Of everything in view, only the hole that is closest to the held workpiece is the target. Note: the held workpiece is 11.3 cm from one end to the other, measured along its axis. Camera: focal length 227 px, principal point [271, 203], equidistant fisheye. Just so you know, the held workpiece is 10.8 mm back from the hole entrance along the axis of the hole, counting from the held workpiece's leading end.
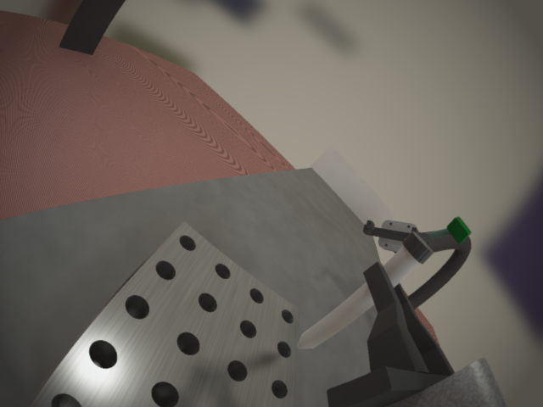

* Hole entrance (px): [284, 349]
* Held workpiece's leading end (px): [298, 347]
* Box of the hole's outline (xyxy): [277, 341, 291, 357]
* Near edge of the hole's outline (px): [278, 351]
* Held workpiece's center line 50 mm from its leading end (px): [346, 312]
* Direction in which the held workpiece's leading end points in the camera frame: [-0.53, 0.76, 0.39]
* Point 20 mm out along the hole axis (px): [303, 340]
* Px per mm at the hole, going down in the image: 1.3
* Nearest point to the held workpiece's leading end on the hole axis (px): [294, 344]
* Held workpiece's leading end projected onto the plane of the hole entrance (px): [288, 351]
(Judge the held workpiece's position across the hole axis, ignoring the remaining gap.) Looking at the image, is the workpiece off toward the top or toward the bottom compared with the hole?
It's off toward the bottom of the image.
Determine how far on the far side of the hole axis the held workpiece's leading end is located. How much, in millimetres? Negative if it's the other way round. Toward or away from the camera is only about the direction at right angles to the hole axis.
2.7
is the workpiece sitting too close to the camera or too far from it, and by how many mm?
too far from the camera, 2.7 mm
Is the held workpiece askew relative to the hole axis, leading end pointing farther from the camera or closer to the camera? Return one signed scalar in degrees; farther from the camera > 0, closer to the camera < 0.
7
